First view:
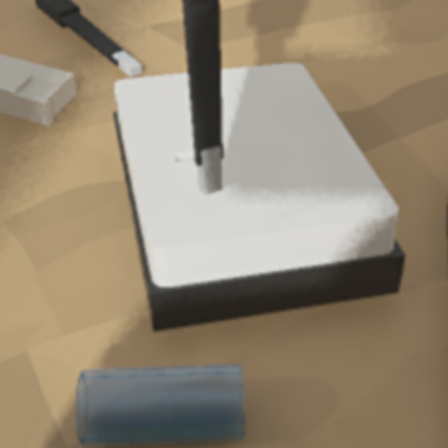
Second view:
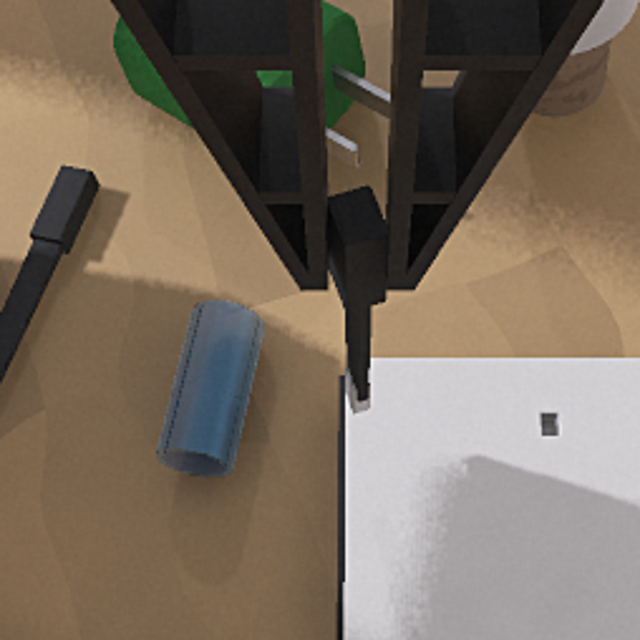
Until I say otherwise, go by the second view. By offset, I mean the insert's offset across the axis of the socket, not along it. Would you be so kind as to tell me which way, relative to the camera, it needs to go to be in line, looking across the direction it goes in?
Away from the camera

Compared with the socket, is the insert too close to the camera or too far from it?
Too close

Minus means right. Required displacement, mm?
-30.9 mm

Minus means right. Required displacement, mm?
-30.9 mm
